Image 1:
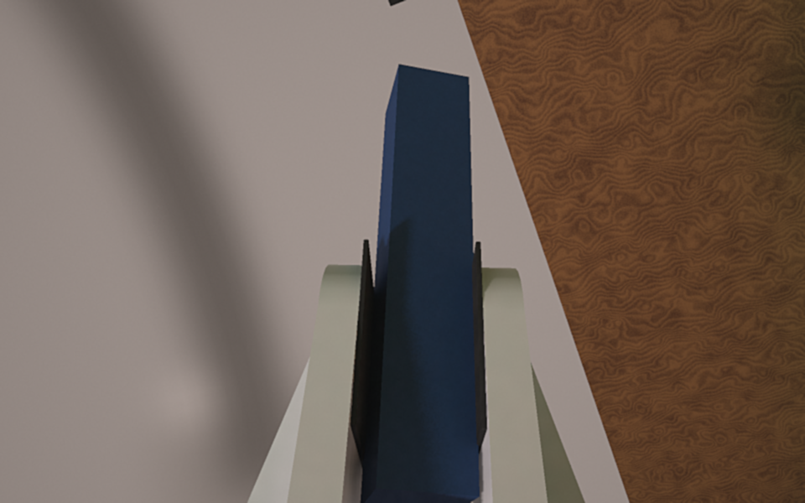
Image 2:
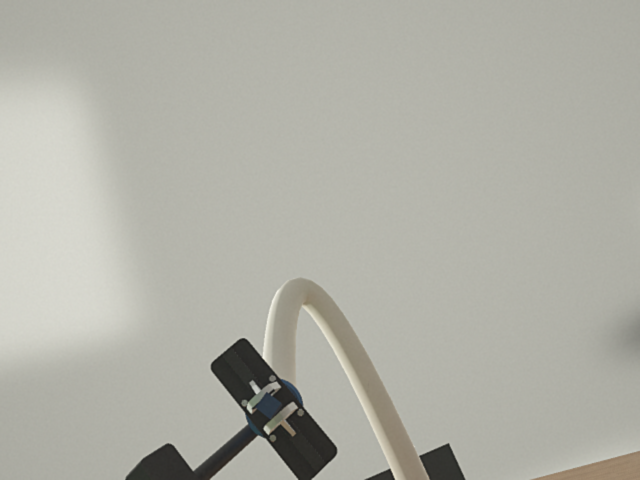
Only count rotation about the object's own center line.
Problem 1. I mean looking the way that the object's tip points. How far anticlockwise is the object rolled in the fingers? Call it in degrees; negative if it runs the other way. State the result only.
-12.6
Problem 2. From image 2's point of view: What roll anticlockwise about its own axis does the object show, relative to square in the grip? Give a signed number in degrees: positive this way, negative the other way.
+12.6
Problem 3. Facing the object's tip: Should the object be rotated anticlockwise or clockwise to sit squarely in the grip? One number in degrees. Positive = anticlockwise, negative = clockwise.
-12.6
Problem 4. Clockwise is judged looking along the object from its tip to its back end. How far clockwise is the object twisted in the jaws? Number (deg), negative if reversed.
-12.6
